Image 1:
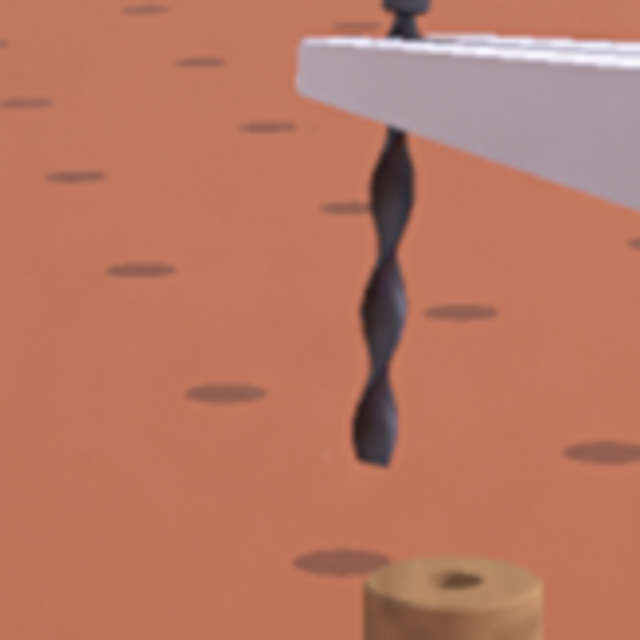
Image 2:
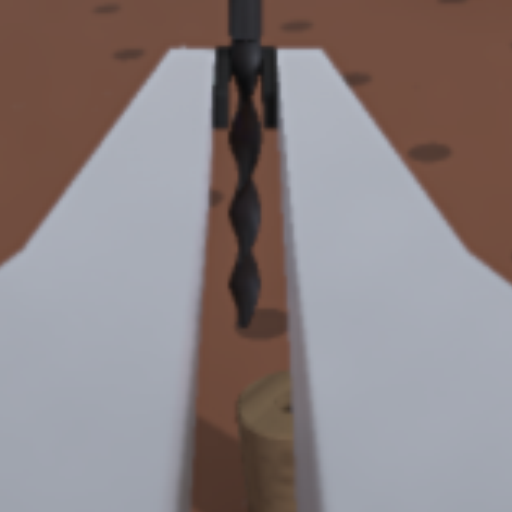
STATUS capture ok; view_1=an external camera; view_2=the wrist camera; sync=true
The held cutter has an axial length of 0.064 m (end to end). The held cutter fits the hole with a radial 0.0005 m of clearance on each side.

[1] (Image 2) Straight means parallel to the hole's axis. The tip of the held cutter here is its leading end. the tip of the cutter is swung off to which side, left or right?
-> left
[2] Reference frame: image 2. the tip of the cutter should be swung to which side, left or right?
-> right
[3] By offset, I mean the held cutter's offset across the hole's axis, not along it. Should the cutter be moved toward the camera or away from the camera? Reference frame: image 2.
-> toward the camera
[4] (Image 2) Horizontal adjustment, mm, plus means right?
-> 5.0 mm
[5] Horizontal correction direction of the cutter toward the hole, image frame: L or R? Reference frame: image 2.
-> R
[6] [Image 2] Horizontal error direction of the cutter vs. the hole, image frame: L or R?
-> L
